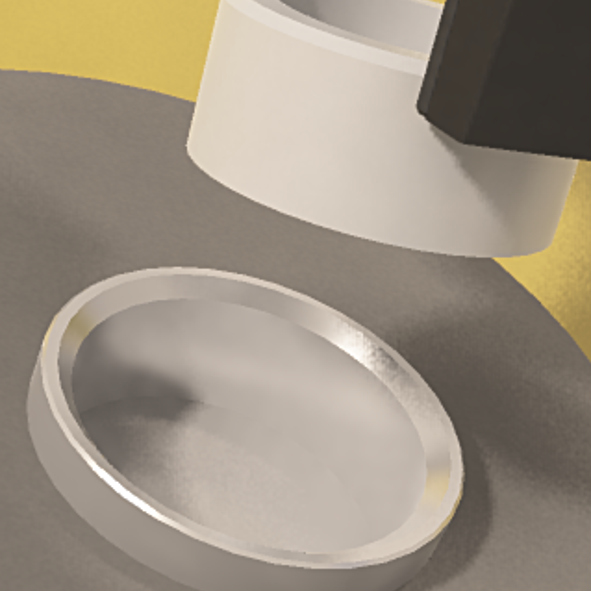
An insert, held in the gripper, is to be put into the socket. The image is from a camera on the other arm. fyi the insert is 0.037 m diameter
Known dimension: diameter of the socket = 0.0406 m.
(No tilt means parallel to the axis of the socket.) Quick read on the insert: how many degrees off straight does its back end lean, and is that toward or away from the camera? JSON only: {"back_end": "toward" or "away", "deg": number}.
{"back_end": "away", "deg": 15}
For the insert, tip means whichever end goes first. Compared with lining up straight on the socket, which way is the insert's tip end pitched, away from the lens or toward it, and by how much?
Toward the lens, 15°
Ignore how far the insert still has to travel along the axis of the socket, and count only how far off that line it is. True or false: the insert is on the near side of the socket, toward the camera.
False
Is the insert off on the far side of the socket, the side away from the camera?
Yes
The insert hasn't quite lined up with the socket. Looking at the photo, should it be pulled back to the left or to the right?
It should be pulled back to the left.
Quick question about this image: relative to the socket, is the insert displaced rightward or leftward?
It's displaced rightward.
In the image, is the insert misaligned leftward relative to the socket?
No
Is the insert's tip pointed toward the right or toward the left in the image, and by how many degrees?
Toward the right, 8°
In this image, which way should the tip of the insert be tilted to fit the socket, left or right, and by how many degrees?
Left, 8 degrees
